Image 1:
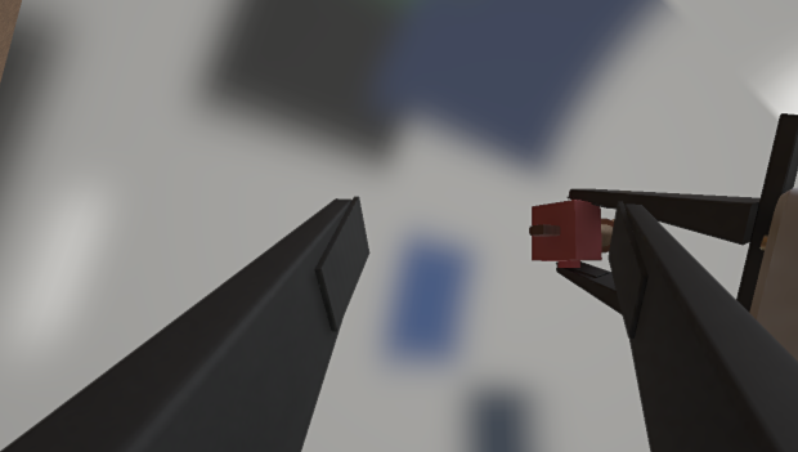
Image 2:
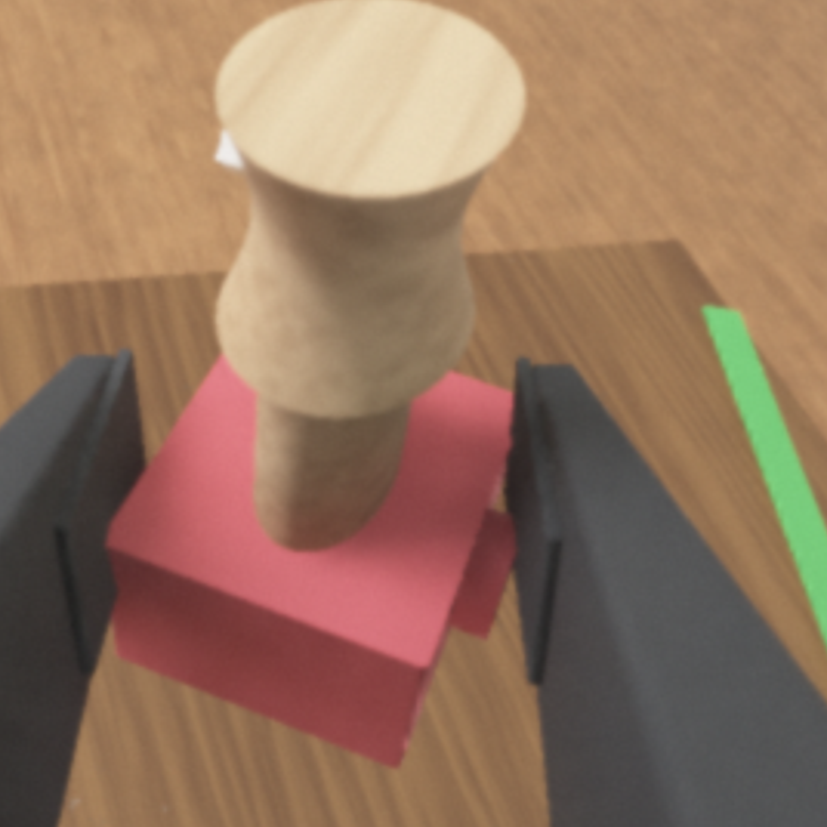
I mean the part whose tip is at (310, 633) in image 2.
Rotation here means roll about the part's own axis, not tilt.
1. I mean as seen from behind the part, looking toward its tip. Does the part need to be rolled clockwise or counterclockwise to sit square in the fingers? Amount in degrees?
19.3° counterclockwise
